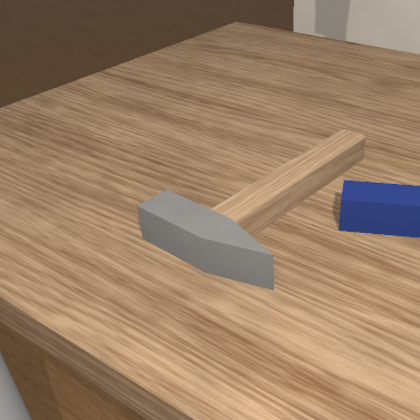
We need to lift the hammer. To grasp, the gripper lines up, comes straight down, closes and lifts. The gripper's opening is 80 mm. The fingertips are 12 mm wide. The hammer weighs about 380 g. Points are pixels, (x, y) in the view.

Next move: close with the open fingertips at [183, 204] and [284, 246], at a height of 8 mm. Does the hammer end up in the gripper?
Yes.
